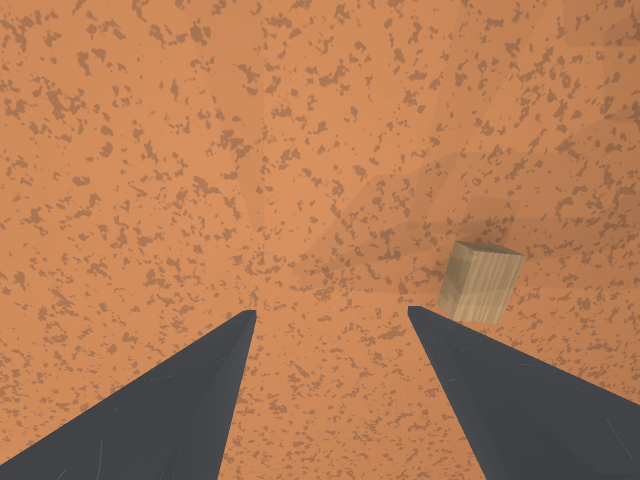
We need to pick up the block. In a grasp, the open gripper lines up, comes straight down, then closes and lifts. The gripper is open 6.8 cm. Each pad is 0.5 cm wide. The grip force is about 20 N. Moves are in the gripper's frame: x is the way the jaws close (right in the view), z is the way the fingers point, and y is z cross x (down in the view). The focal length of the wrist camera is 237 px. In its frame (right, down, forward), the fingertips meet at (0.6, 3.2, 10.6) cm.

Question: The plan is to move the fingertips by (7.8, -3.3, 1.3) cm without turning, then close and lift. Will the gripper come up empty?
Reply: Yes

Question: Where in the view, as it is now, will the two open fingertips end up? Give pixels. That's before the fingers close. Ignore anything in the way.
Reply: (426, 233) and (565, 231)
